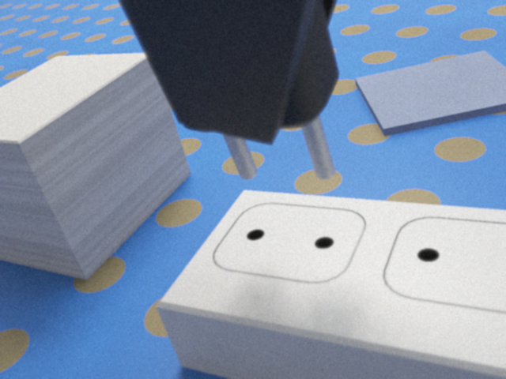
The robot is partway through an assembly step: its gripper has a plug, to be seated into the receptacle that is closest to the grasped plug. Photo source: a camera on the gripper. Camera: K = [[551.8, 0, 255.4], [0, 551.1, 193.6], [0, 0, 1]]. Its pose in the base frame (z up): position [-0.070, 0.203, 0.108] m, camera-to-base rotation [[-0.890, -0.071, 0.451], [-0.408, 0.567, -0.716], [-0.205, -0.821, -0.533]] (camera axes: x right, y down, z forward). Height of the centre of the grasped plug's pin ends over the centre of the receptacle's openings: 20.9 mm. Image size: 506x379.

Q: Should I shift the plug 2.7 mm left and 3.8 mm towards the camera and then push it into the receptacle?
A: No. That move goes the wrong way. Tilt the plug's top 6° right and 6° away from the camera, pivoting on its leading end. Twist it 2° clockwise, as seen from its top. Move the plug 2.7 mm left and 3.8 mm away from the camera. Then push it straight in.

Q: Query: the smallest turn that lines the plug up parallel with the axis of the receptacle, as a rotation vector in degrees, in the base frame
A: [8, -3, 0]

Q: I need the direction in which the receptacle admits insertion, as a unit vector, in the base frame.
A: [0.00, 0.00, -1.00]

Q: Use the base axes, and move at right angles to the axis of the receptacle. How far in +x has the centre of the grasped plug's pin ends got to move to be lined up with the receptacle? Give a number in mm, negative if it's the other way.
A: 4.2

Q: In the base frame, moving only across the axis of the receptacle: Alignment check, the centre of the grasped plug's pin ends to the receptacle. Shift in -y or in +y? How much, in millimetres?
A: 2.1 mm -y

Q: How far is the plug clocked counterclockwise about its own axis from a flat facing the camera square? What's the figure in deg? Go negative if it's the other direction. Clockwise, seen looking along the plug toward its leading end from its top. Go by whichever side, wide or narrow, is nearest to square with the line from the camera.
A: -30
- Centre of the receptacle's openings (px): (288, 238)
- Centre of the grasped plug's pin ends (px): (286, 175)
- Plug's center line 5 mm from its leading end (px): (280, 158)
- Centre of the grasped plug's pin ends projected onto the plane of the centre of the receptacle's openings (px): (301, 245)
